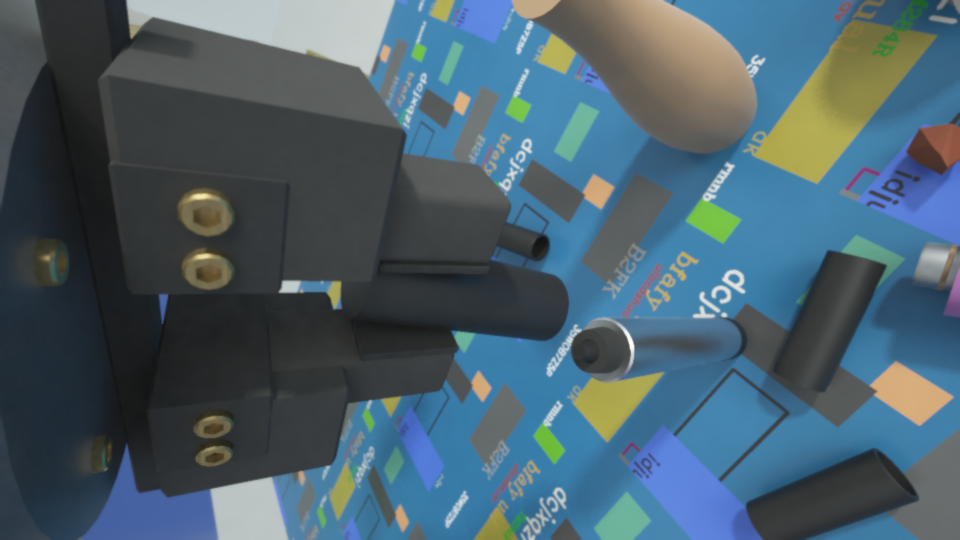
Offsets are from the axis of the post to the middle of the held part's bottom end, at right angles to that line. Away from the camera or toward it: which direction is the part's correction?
Toward the camera.

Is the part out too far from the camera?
Yes

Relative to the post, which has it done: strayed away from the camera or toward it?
away

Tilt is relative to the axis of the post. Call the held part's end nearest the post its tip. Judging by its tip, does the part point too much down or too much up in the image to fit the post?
down

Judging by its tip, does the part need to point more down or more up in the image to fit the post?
up

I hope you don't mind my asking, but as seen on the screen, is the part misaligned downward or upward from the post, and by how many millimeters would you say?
Upward, 12.2 mm

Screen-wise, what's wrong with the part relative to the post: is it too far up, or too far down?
It's too far up on the screen.

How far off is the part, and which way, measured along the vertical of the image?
12.2 mm toward the top

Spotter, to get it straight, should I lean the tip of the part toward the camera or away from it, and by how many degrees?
Away from the camera, 7°

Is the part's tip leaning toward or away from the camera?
It's leaning toward the camera.
